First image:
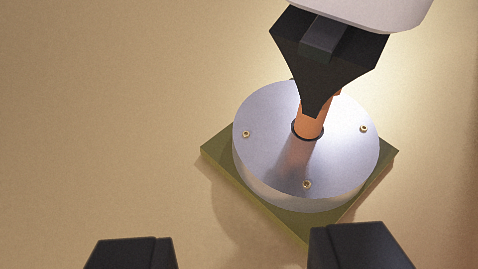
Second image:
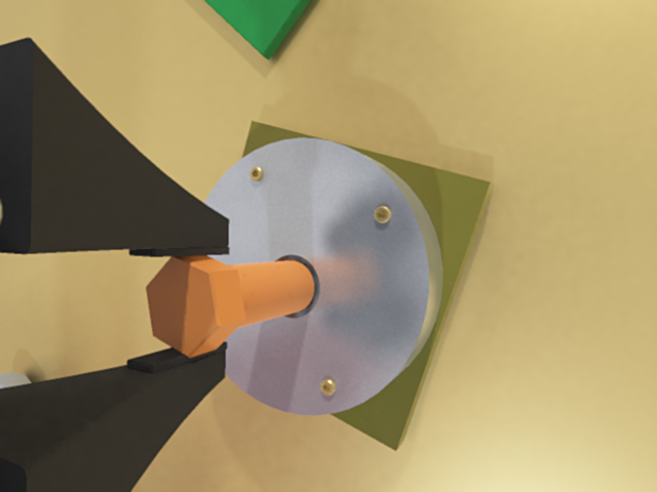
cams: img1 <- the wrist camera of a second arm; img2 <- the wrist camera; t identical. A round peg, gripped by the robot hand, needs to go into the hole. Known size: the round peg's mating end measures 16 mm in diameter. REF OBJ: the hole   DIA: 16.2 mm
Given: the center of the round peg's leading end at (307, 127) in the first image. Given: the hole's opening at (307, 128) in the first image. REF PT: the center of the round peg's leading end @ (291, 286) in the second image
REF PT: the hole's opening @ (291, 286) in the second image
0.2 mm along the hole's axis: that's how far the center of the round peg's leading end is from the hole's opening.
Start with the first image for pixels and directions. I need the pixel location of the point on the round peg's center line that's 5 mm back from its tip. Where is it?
(309, 122)

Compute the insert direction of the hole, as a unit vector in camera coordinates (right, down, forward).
[-0.03, 0.59, 0.81]

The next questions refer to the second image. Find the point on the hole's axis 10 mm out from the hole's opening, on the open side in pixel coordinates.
(273, 289)

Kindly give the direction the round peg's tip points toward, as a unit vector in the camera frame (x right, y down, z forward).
[0.44, -0.01, 0.90]

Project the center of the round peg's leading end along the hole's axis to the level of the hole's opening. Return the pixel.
(291, 286)

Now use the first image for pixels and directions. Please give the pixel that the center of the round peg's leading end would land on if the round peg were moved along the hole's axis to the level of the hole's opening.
(307, 128)

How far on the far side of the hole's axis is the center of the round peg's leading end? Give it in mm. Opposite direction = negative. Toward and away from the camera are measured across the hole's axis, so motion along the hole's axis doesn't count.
0.0
